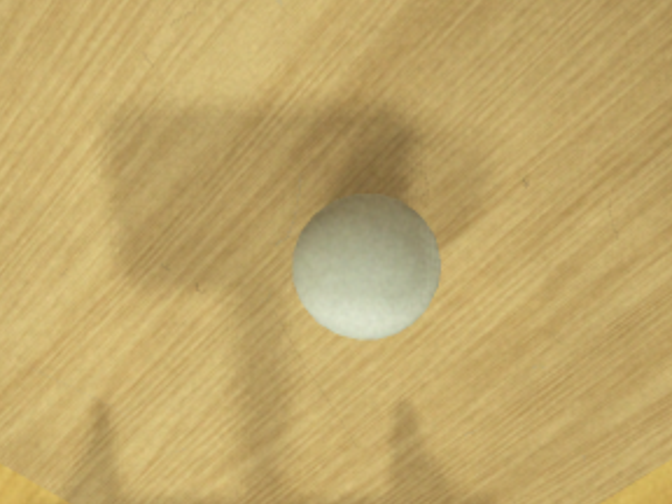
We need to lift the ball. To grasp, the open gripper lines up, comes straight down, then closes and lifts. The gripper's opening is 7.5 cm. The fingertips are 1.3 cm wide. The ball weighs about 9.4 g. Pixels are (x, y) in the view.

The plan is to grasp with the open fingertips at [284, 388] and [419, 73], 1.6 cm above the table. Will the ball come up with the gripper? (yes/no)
yes
